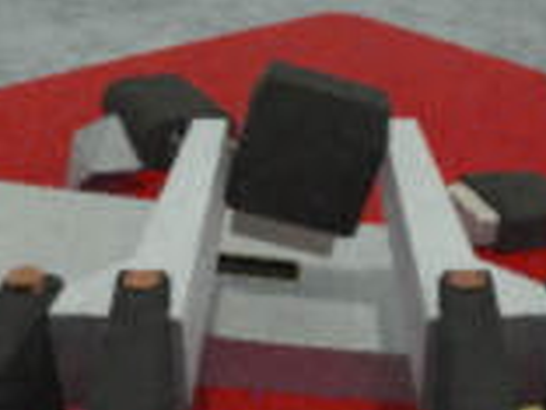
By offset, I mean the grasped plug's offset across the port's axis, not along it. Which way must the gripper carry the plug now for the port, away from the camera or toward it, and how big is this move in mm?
Away from the camera, 3.1 mm.
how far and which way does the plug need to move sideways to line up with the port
5.5 mm left
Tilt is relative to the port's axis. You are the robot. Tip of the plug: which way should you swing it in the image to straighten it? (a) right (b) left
a
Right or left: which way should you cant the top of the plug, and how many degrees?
Left, 9 degrees
